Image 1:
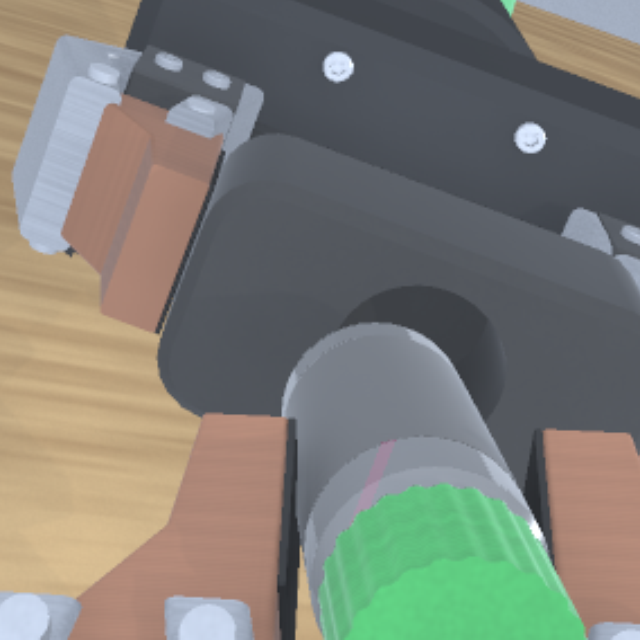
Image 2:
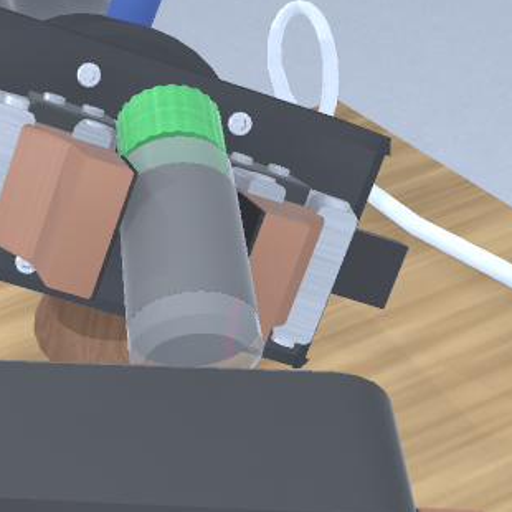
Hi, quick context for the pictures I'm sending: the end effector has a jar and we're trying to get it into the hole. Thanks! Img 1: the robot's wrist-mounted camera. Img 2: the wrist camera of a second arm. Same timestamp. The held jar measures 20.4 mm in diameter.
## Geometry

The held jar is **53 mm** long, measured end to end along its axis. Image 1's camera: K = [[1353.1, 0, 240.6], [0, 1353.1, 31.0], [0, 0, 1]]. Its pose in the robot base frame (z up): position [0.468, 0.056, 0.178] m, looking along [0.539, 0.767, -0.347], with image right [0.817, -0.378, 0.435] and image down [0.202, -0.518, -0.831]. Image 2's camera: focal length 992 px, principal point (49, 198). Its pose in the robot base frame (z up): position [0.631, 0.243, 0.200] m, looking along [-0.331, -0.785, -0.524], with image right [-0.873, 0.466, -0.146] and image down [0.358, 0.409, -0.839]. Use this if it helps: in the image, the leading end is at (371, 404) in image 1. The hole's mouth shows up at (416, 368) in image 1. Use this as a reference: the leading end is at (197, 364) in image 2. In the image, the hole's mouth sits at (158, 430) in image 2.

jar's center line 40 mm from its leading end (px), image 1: (433, 590)
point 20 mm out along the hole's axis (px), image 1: (425, 451)
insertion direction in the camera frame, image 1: [0.08, -0.20, 0.98]
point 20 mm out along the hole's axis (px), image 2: (157, 324)
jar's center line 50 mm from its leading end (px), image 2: (169, 134)
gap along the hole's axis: 13 mm
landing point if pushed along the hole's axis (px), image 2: (200, 434)
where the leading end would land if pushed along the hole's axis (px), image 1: (369, 355)
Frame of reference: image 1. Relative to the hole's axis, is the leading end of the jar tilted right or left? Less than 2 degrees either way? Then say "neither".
left
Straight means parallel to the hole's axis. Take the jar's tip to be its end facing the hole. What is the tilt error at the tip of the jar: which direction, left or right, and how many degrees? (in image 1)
Left, 7°
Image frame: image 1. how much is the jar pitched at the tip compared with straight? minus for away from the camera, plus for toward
-5°
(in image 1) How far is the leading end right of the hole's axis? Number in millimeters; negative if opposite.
-6
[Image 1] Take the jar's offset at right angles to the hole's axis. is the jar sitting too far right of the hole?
no
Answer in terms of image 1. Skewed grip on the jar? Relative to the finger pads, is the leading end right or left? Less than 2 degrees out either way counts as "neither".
left
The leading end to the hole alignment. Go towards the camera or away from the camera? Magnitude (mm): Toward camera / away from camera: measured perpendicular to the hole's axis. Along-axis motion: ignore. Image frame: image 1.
away, 2 mm
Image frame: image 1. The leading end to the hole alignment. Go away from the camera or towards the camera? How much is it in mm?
away, 2 mm
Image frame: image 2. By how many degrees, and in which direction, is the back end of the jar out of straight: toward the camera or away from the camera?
7°, toward the camera
